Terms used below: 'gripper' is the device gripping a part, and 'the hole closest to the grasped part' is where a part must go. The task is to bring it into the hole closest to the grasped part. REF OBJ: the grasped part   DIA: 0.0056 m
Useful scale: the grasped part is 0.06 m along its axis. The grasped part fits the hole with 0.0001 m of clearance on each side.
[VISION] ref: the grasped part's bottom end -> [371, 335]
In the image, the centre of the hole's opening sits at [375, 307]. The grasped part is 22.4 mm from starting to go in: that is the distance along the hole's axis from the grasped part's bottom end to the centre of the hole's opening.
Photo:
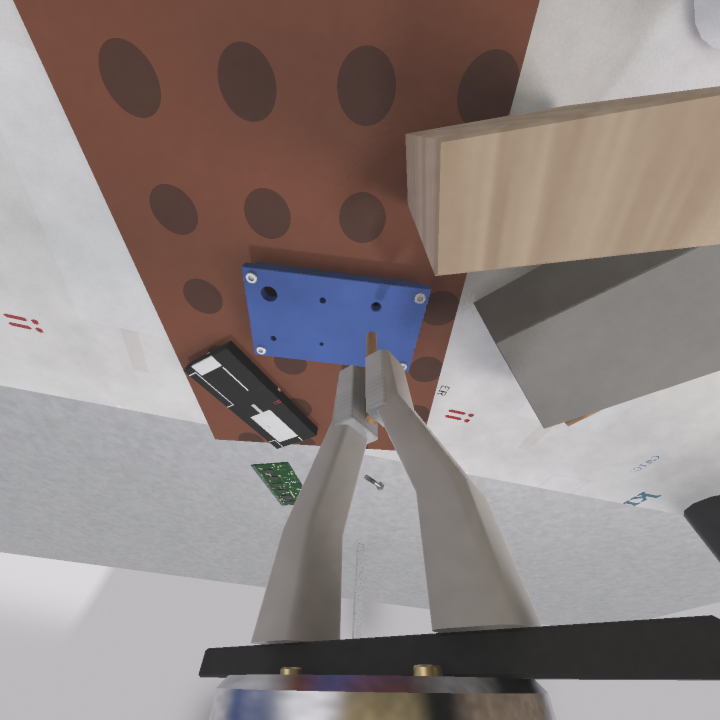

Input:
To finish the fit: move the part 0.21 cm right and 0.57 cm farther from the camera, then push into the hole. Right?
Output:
No. That move goes the wrong way. Move the part 0.21 cm right and 0.57 cm closer to the camera. Then guide it straight in.

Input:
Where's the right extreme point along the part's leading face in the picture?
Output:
[376, 335]

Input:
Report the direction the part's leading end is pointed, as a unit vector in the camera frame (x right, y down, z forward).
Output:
[0.02, -0.60, 0.80]

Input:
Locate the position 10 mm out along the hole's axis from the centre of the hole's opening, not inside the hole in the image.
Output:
[375, 315]

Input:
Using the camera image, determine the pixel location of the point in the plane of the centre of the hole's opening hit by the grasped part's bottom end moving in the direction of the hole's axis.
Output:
[372, 315]

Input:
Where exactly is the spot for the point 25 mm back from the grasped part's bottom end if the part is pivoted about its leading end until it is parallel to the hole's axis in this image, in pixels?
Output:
[370, 364]

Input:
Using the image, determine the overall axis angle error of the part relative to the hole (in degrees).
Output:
2.0
